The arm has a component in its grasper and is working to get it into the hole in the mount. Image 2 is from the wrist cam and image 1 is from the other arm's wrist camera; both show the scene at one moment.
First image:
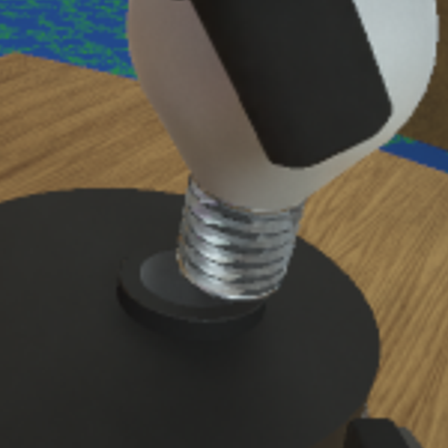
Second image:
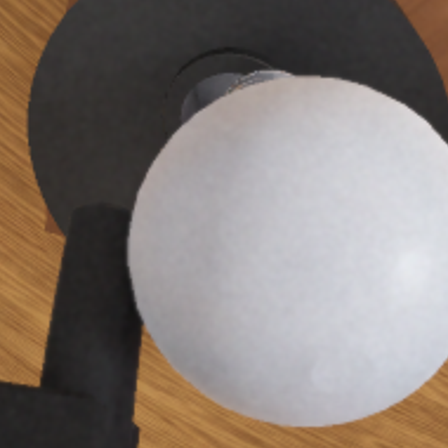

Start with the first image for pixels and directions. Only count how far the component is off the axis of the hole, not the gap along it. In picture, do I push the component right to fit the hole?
No
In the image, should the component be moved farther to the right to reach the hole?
No
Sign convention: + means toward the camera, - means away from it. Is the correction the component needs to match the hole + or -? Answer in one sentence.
The correction is -.
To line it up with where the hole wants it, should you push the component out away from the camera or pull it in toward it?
Push out
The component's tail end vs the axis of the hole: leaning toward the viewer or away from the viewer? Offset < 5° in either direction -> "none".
Toward
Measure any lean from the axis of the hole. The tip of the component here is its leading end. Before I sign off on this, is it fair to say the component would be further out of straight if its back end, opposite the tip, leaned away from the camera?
No
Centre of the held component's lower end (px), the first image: [230, 266]
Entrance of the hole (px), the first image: [194, 276]
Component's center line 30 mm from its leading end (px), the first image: [254, 157]
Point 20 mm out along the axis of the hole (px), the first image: [204, 204]
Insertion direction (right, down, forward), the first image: [-0.08, 0.79, 0.61]
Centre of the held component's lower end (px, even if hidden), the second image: [268, 116]
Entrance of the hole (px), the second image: [230, 121]
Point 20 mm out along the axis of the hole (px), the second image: [221, 154]
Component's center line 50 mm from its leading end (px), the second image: [297, 221]
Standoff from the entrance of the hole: 9.3 mm
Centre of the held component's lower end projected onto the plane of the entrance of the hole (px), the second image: [270, 102]
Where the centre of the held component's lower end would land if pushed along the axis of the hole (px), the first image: [224, 300]
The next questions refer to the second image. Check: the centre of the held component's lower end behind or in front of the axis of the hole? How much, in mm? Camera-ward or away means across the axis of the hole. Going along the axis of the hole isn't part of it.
In front, 7.7 mm
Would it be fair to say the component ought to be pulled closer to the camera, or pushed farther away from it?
pushed
